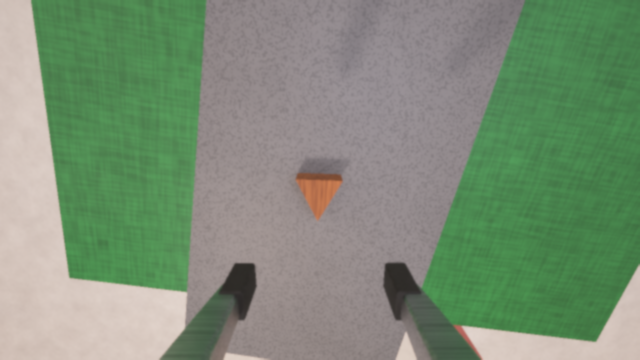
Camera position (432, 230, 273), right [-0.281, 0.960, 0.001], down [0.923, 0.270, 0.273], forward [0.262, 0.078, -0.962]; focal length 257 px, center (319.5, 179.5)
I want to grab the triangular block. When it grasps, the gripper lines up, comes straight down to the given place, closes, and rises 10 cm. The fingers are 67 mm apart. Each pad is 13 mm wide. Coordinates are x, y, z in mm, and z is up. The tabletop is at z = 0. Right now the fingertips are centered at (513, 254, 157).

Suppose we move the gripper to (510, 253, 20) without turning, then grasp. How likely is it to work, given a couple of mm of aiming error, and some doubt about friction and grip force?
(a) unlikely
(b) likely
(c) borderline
c

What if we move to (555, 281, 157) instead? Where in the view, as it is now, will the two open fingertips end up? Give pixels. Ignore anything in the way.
(285, 346) and (401, 345)

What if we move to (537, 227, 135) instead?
(213, 274) and (320, 273)

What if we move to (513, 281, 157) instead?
(305, 287) and (431, 287)

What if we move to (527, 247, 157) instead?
(236, 292) and (361, 292)

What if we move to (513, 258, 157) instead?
(263, 277) and (390, 276)

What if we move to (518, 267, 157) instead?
(278, 287) and (403, 287)

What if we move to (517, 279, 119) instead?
(303, 253) and (401, 253)
